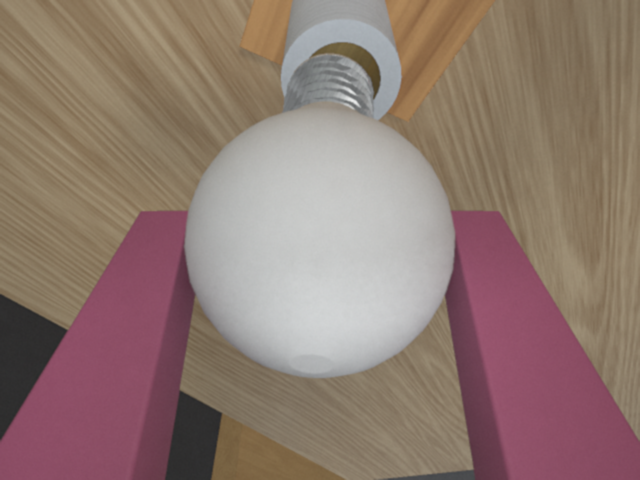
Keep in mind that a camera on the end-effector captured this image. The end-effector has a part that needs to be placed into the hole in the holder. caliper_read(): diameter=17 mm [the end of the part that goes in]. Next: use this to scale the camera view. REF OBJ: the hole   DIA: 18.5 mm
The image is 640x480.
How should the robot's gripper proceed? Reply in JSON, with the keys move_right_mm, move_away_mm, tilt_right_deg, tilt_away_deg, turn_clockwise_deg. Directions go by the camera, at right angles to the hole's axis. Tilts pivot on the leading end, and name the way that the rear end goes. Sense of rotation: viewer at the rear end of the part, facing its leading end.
{"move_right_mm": 2.4, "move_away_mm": 6.3, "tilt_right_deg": 2, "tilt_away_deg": -2, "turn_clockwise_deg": 0}
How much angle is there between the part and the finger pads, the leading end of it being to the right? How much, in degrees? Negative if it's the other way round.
+3
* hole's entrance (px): (340, 82)
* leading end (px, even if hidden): (329, 93)
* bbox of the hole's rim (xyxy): [301, 41, 380, 117]
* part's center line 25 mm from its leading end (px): (324, 178)
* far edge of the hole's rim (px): (341, 117)
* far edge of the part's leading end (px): (331, 126)
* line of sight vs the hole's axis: 28 degrees
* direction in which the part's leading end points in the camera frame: [0.05, -0.77, 0.64]
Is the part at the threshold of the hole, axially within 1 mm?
no
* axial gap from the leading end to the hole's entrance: 16.1 mm
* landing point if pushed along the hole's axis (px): (329, 55)
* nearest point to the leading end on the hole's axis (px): (342, 121)
